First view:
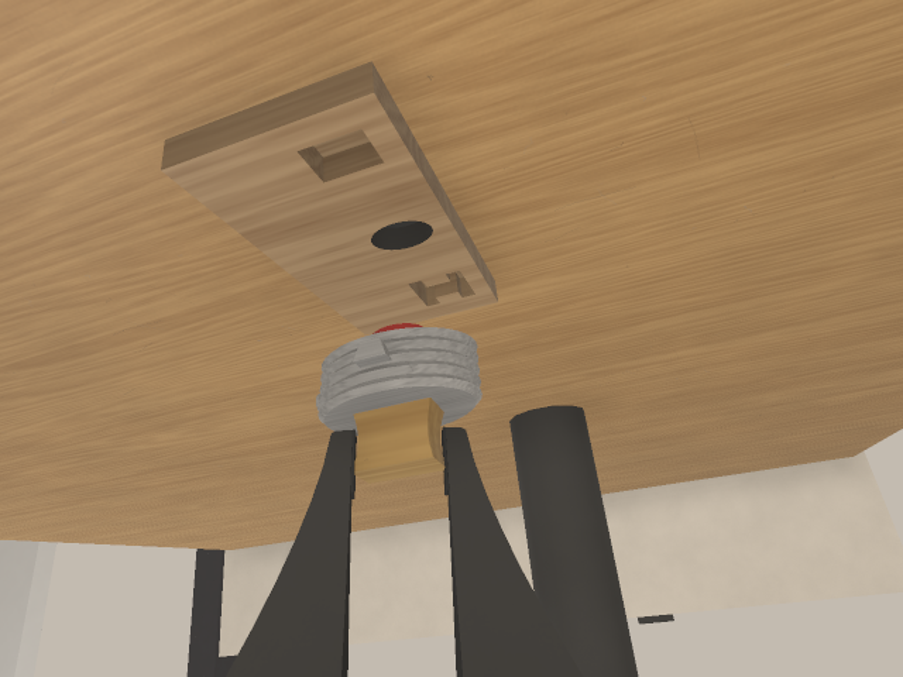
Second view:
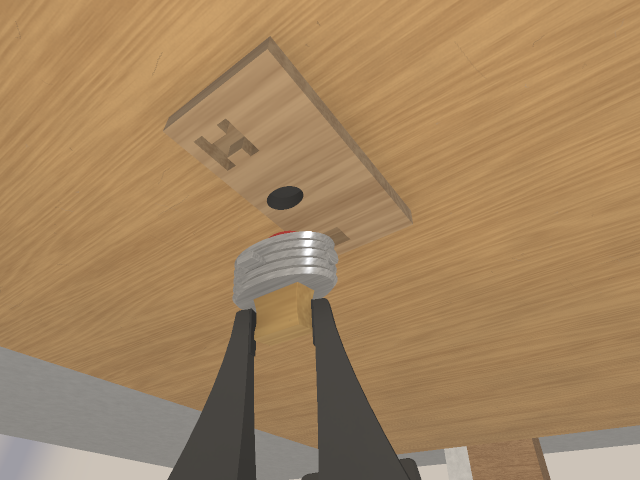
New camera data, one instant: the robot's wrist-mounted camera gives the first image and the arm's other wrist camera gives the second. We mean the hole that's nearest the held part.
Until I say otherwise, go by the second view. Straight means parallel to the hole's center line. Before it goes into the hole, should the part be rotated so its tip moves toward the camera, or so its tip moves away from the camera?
It should be rotated so its tip moves away from the camera.
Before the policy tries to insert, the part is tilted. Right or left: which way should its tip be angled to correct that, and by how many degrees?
Right, 6 degrees
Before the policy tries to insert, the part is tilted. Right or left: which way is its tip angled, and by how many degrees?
Left, 6 degrees
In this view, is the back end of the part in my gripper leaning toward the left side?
No
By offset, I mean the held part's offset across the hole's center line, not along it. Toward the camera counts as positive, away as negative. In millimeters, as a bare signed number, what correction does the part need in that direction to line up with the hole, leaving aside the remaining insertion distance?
-5.7
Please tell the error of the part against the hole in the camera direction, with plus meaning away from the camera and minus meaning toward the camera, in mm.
-5.7 mm
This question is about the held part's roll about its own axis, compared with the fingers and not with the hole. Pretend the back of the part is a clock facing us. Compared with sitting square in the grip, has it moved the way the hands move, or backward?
It has moved backward, 24°.
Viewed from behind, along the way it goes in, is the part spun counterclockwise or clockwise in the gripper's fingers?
counterclockwise
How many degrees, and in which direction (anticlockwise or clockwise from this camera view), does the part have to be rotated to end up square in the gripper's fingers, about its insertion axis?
24°, clockwise
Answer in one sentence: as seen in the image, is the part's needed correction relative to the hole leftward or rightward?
Its needed correction is leftward.
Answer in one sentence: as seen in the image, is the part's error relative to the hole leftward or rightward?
Its error is rightward.
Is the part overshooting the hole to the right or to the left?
right
